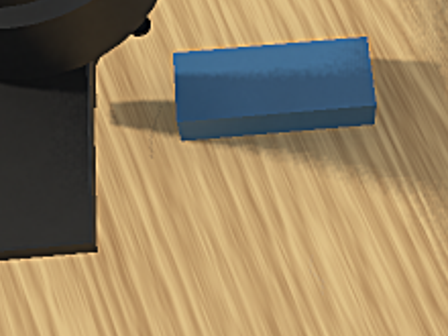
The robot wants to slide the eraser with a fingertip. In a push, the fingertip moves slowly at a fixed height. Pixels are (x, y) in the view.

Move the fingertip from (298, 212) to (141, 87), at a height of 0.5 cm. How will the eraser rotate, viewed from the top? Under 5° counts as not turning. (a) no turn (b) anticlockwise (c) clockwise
c
